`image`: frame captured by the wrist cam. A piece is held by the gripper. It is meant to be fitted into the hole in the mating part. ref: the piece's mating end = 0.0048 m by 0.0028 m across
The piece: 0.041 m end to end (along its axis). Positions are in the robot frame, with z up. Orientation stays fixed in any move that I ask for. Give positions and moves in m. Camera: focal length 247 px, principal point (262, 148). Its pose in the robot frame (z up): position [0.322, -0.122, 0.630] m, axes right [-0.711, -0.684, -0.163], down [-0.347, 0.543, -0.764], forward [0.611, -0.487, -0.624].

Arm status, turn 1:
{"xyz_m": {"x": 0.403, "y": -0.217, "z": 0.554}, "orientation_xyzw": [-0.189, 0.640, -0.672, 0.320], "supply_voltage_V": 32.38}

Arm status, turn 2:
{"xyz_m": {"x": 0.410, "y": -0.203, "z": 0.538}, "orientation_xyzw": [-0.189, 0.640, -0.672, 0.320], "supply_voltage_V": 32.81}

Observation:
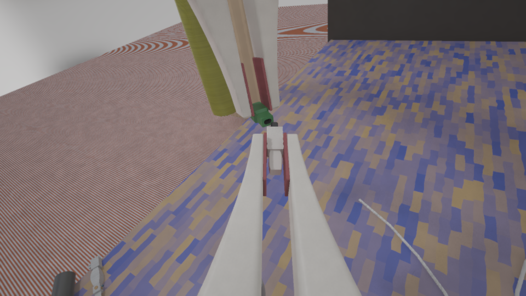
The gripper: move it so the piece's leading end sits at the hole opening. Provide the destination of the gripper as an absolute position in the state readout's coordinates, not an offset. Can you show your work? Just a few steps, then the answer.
Now at {"x": 0.410, "y": -0.203, "z": 0.538}
Move by {"x": 0.004, "y": 0.002, "z": 0.002}
x: 0.410 + 0.004 = 0.414
y: -0.203 + 0.002 = -0.201
z: 0.538 + 0.002 = 0.540
=> {"x": 0.414, "y": -0.201, "z": 0.540}
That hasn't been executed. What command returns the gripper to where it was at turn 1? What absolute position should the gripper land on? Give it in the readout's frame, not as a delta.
{"x": 0.403, "y": -0.217, "z": 0.554}
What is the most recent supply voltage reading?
32.81 V
